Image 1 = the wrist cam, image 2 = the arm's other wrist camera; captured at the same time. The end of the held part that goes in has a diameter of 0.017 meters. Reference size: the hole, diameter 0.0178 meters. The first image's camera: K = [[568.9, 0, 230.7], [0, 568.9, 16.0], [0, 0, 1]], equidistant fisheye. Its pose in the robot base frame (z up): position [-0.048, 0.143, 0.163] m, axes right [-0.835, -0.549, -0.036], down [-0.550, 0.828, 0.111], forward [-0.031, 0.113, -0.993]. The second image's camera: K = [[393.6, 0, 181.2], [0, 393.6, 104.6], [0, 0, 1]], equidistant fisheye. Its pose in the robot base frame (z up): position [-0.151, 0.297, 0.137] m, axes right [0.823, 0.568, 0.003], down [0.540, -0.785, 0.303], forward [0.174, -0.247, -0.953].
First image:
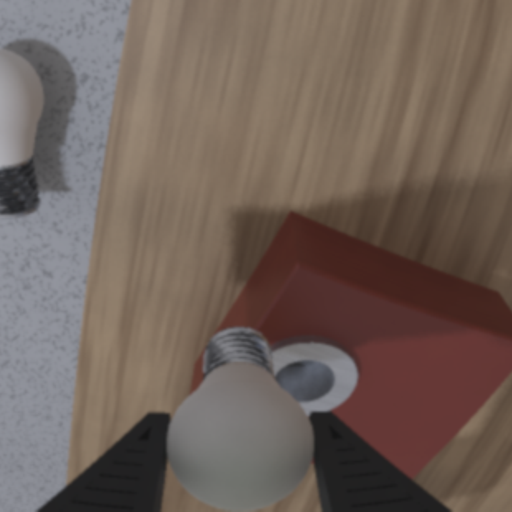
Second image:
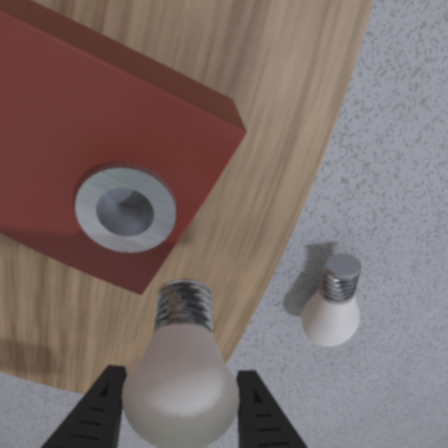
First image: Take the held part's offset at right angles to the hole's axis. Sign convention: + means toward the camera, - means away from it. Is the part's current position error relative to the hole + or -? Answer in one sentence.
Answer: The error is +.
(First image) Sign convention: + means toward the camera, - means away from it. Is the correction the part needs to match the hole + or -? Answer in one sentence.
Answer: The correction is -.
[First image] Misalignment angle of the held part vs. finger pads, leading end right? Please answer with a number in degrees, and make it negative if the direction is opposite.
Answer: 0.0
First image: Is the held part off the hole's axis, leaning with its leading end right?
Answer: no
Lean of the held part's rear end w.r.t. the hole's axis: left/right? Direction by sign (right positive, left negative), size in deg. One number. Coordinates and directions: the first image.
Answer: +2.5
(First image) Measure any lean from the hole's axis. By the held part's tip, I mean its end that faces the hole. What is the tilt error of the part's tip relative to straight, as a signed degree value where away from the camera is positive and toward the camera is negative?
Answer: +6.3°
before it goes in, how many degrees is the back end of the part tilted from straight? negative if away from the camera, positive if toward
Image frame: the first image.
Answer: +6.3°
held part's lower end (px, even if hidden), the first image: (238, 352)
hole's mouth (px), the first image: (304, 382)
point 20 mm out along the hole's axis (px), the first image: (309, 430)
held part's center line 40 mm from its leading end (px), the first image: (240, 459)
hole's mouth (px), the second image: (124, 213)
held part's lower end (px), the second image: (184, 294)
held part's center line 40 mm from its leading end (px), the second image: (179, 414)
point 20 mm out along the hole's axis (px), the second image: (115, 254)
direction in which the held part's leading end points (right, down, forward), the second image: [0.04, -0.41, 0.91]
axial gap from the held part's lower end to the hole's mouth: 12 mm
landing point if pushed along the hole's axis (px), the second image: (184, 269)
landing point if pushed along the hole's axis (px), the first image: (239, 324)
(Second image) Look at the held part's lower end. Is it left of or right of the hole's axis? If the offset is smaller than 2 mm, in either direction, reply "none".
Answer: right
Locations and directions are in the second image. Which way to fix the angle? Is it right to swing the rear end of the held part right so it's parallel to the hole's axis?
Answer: yes
